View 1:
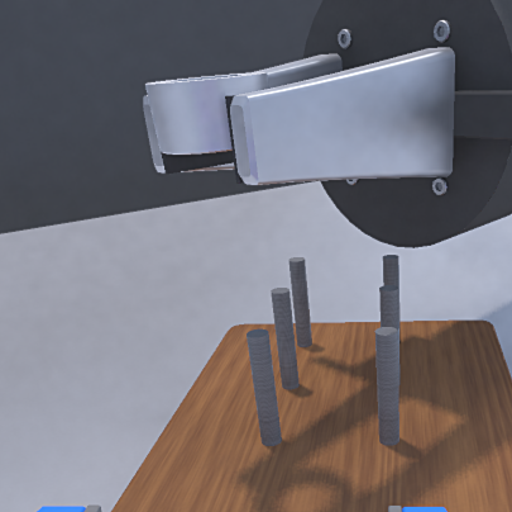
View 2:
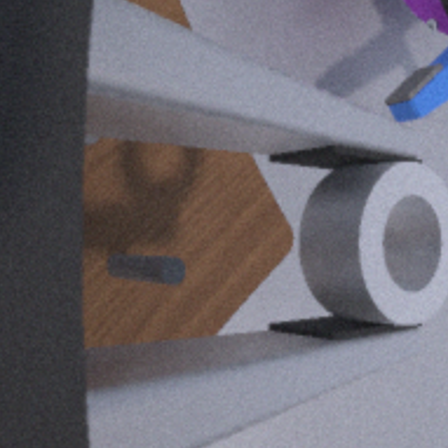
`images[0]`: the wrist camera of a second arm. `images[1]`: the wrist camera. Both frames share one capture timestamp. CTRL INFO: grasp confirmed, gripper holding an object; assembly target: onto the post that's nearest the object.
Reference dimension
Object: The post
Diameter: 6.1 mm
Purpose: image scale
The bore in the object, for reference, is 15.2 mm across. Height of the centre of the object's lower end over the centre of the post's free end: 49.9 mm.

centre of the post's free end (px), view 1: (257, 333)
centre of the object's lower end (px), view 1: (219, 144)
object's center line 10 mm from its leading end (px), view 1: (210, 95)
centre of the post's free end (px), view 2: (174, 270)
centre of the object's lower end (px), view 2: (352, 242)
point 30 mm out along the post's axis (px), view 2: (248, 276)
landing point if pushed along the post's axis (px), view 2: (204, 242)
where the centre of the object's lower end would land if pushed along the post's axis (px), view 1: (248, 348)
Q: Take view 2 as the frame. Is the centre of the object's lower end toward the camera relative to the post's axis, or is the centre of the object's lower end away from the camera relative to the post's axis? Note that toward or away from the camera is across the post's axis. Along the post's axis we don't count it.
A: away
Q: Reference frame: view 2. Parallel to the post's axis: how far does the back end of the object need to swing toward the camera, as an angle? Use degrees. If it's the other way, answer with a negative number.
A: 2
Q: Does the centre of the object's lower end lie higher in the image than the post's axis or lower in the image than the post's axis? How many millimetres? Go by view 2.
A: higher, 6.4 mm
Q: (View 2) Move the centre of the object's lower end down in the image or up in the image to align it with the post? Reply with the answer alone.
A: down
